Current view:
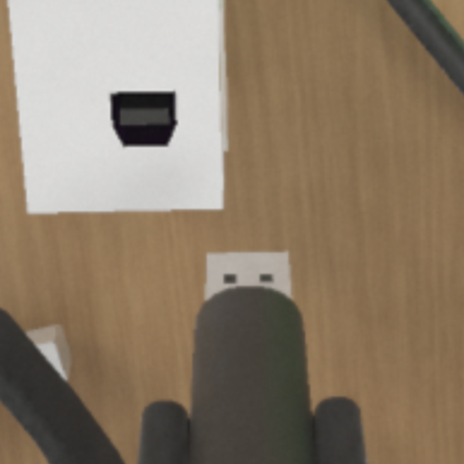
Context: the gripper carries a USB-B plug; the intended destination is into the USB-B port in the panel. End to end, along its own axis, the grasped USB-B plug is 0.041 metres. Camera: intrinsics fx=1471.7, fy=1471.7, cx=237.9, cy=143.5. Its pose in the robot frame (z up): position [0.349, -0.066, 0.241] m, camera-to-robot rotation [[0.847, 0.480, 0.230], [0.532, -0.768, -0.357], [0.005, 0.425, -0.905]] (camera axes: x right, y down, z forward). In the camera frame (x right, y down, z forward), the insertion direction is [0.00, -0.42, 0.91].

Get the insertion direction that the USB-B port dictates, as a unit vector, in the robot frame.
[0.00, 0.00, -1.00]

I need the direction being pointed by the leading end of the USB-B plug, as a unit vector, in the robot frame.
[0.02, -0.03, -1.00]

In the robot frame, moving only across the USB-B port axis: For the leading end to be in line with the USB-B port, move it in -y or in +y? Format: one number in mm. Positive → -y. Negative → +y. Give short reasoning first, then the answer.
Move right ≈ -12.8 mm, along [0.88, 0.48, 0.00]
Move away from the camera ≈ 4.5 mm, along [0.48, -0.88, 0.00]
y: -12.8 × 0.48 + 4.5 × -0.88 = -10.1 mm
So: 10.1

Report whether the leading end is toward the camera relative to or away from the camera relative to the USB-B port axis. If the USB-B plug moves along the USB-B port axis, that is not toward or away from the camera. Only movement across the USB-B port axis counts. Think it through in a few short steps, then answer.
Leading end at (248,284), USB-B port at (144,119)
Gap along the axis ≈ 48.5 mm
Pushed straight in, it lands at (244,93)
Its miss has a component of 31.7 px toward the camera
Scale that way ≈ 7.03 px/mm
Offset = 31.7 / 7.03 = 4.5 mm
So: Toward

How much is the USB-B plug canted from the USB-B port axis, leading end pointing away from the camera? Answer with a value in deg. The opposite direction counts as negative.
2

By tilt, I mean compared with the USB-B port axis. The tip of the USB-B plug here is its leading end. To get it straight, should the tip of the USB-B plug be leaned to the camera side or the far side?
Lean it 2° to the camera side.

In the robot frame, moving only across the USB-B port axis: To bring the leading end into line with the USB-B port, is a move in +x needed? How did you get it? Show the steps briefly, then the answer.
Move right ≈ -12.8 mm, along [0.88, 0.48, 0.00]
Move away from the camera ≈ 4.5 mm, along [0.48, -0.88, 0.00]
x: -12.8 × 0.88 + 4.5 × 0.48 = -9.1 mm
So: No

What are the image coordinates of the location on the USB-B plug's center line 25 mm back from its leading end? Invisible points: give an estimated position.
(251,425)

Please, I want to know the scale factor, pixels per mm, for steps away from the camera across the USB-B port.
7.0

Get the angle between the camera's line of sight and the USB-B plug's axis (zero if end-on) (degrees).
28°

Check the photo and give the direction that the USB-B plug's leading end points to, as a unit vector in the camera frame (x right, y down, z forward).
[0.00, -0.39, 0.92]
